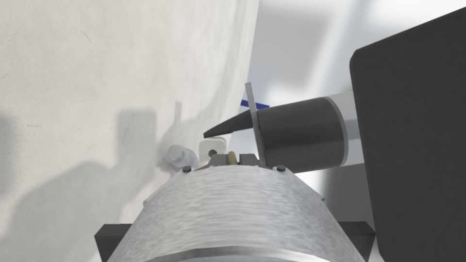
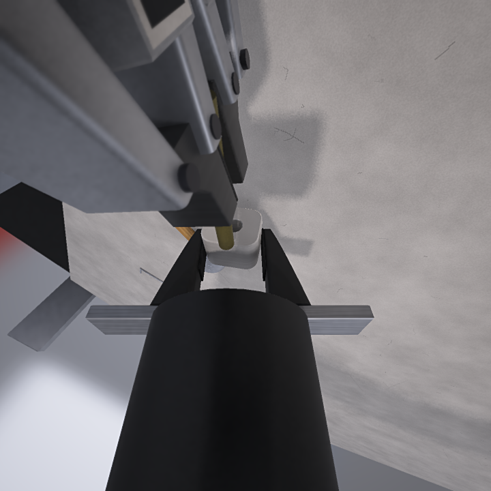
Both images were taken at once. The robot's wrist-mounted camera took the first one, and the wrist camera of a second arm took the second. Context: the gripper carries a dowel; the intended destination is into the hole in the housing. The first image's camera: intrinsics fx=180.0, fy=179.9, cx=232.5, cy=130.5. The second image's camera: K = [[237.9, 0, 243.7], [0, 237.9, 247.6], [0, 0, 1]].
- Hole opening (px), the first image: [212, 154]
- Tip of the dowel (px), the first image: [231, 154]
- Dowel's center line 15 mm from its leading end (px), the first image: [232, 159]
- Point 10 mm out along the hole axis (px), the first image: [211, 156]
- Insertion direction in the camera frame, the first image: [0.00, -0.08, 1.00]
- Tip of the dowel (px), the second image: [226, 243]
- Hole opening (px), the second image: [234, 225]
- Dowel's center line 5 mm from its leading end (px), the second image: [225, 236]
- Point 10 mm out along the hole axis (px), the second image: [232, 211]
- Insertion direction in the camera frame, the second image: [0.02, 0.56, 0.83]
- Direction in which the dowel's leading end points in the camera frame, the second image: [0.03, 0.52, 0.85]
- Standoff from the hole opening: 8.2 mm
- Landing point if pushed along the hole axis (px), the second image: [228, 253]
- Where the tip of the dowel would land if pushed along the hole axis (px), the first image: [231, 153]

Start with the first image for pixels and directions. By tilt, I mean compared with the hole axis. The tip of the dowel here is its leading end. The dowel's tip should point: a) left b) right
b

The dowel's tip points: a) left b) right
a

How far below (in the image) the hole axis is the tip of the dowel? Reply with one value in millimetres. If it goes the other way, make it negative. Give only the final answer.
-0.9

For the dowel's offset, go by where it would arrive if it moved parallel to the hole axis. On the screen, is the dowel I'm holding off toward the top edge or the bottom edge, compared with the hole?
top

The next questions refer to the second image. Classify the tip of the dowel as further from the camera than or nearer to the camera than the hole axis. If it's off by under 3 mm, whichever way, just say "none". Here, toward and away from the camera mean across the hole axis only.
Nearer

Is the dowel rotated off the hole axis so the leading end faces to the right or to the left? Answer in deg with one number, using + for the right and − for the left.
0.8
